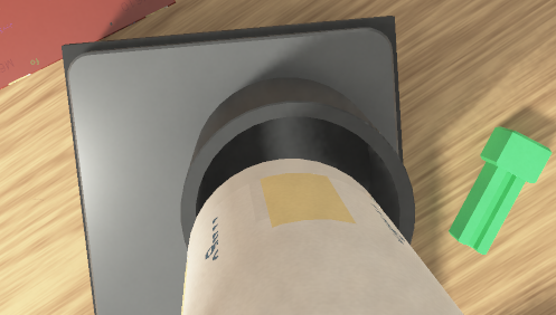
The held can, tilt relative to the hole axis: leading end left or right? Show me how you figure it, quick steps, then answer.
Leading end at (289, 254)
20 mm back along its center line: (301, 299)
If it were straight, that would be at (296, 301)
The difference has a component of 5.8 px right
At about 4.99 px/mm, that's 5.8 / 4.99 = 1.2 mm
Its rear end leans asin(1.2 / 20) = 3° that way, so its leading end points left
Answer: Left
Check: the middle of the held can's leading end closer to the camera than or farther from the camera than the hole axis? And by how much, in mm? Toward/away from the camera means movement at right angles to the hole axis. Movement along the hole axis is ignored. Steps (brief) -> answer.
Leading end at (289, 254), hole at (296, 215)
Gap along the axis ≈ 12.7 mm
Pushed straight in, it lands at (285, 231)
Its miss has a component of 13.8 px farther from the camera
Scale that way ≈ 3.75 px/mm
Offset = 13.8 / 3.75 = 3.7 mm
Answer: 3.7 mm farther
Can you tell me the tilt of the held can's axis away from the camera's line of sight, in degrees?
26
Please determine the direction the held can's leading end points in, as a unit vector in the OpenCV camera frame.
[0.00, -0.10, 0.99]
